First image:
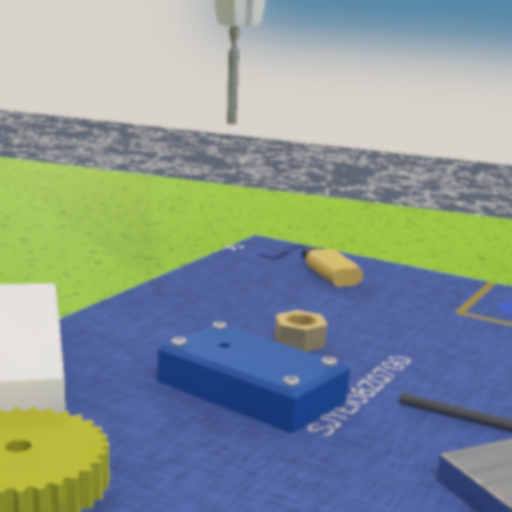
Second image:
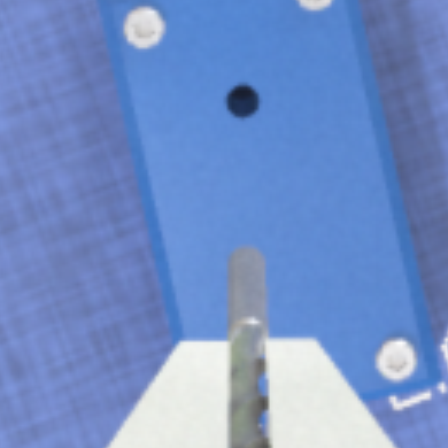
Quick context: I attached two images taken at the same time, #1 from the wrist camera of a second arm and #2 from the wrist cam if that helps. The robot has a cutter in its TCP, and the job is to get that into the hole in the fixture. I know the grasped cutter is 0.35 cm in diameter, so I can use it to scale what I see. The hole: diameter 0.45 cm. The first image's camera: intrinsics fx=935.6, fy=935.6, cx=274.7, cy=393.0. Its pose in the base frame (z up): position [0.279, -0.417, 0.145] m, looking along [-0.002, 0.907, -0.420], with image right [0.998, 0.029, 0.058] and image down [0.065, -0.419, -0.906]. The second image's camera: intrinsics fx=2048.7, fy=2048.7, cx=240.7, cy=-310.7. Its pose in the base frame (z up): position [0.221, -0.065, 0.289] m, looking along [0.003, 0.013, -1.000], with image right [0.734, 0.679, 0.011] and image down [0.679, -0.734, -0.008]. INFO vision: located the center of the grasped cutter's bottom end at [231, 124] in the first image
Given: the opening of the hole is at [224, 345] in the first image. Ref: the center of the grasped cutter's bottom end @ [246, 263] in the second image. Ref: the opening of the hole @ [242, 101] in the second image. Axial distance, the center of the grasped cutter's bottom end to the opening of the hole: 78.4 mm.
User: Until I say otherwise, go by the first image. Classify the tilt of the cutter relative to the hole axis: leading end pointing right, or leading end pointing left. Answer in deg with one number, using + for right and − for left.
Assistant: 0
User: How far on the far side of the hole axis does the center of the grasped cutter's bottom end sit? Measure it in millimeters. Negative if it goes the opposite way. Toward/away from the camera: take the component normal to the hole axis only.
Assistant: -0.4
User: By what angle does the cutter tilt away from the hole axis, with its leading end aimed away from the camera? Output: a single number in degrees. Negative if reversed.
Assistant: 0
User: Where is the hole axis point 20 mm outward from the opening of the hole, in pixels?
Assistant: [226, 293]
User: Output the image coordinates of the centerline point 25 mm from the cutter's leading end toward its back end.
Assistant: [234, 43]
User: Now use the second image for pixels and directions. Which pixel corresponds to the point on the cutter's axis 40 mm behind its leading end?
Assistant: [249, 408]
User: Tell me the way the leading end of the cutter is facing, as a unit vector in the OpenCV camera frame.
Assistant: [0.00, 0.01, 1.00]
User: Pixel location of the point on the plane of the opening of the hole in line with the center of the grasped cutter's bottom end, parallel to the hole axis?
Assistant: [238, 102]
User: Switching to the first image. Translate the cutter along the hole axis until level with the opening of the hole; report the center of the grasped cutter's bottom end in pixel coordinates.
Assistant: [223, 345]
